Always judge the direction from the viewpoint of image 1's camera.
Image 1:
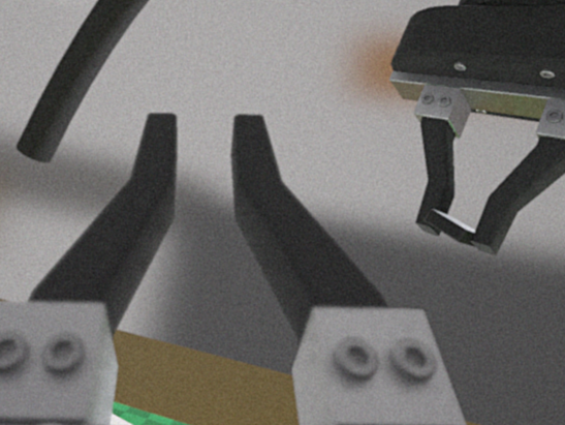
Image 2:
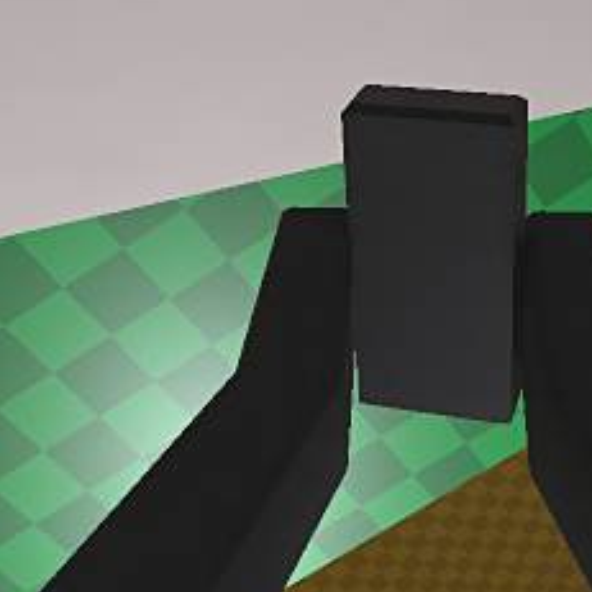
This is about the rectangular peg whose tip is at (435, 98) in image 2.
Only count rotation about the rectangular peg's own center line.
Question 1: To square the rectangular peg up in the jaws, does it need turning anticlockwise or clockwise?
Anticlockwise
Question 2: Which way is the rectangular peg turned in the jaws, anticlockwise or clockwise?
Clockwise
